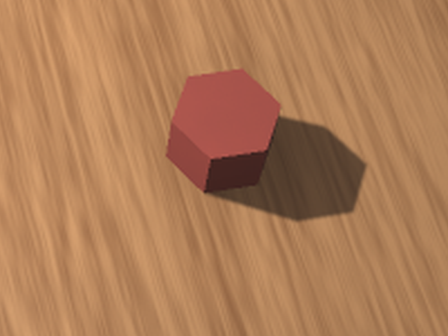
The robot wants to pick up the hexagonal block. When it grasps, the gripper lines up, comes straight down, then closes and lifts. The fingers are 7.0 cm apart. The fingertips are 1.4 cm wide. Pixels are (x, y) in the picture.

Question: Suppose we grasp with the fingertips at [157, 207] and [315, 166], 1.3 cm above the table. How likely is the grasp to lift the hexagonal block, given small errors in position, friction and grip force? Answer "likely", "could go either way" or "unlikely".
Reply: could go either way
